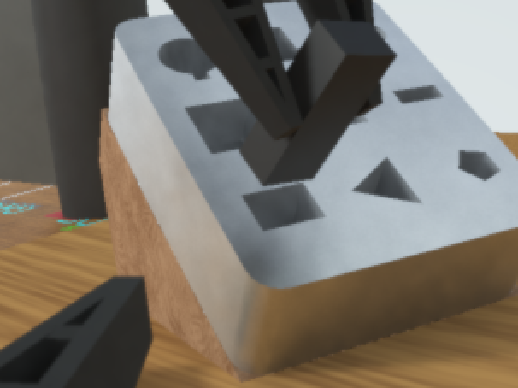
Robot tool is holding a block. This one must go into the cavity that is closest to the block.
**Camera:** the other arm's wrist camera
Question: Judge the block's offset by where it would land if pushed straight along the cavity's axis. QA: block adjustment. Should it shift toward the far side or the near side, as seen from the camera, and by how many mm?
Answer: Far side, 3.2 mm
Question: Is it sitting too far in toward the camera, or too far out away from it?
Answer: Too far in toward the camera
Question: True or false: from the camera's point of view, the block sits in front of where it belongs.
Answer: True
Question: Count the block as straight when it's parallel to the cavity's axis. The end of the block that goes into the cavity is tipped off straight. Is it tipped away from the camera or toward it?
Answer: toward
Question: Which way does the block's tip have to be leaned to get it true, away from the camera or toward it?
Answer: Away
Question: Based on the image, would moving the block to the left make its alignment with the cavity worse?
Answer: Yes
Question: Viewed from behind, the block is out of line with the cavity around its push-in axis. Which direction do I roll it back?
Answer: Clockwise
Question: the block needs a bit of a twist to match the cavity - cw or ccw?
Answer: cw
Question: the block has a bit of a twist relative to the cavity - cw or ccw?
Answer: ccw
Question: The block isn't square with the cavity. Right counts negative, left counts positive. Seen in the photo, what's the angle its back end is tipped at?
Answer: -15.7°
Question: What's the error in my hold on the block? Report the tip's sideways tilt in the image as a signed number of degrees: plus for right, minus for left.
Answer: -15.7°
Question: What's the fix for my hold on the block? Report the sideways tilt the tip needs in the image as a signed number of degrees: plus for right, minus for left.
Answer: 15.7°
